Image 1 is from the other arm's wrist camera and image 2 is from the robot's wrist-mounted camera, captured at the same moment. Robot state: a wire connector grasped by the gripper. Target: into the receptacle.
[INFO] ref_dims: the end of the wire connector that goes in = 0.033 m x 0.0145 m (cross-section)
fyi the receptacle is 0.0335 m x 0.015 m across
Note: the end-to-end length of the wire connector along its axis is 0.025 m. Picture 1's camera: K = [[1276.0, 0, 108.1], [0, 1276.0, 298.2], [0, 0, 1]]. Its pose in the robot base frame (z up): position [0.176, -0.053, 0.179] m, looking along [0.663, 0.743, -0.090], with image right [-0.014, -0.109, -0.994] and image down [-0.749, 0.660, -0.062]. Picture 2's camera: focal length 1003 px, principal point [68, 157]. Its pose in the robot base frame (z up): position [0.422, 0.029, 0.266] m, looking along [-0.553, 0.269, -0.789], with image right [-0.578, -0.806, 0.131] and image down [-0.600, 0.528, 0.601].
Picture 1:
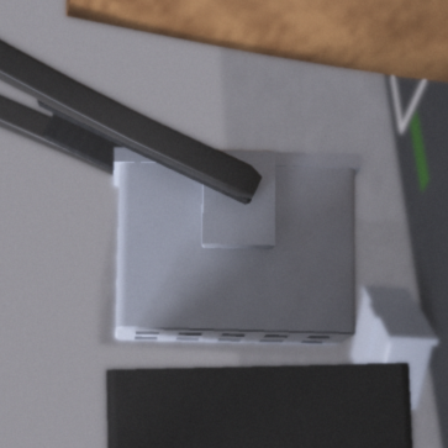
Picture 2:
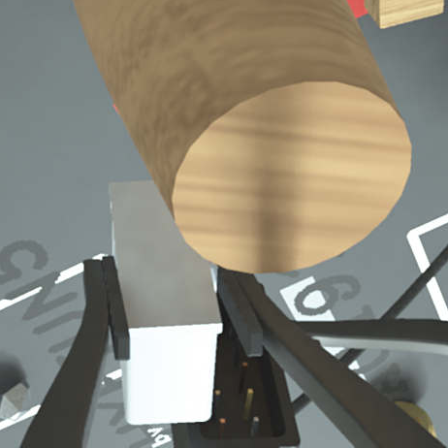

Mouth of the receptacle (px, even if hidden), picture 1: [249, 370]
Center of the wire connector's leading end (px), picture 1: [231, 337]
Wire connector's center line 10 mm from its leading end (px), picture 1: [232, 268]
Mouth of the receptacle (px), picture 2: [229, 359]
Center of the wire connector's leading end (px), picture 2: [158, 347]
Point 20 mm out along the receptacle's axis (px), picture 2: [240, 288]
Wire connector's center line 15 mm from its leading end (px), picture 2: [159, 290]
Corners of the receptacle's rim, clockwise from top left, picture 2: [178, 292], [254, 289], [287, 436], [201, 440]
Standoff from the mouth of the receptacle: 6 mm
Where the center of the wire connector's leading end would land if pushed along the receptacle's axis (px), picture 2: [157, 366]
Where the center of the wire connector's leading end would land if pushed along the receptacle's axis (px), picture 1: [232, 377]

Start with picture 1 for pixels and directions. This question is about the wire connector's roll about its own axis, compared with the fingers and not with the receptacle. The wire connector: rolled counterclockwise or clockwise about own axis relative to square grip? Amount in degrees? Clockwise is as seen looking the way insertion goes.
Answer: 0°

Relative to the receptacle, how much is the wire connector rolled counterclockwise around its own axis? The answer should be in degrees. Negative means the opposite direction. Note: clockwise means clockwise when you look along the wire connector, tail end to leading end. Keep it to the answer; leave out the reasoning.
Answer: 0

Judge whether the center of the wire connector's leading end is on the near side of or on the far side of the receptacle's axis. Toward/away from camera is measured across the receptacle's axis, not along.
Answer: Far side

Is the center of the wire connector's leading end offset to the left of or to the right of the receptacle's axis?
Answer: Left

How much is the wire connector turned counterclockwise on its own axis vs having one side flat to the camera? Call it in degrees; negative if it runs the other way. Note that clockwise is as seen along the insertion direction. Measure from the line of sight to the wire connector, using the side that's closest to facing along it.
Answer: +5

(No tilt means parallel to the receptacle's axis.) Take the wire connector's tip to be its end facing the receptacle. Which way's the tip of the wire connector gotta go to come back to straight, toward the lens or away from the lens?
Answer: Away

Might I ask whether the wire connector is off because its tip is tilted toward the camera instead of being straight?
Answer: Yes

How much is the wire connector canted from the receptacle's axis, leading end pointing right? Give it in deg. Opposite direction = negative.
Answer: -2

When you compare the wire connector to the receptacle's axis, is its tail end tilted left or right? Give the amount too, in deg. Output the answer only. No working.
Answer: 2° right
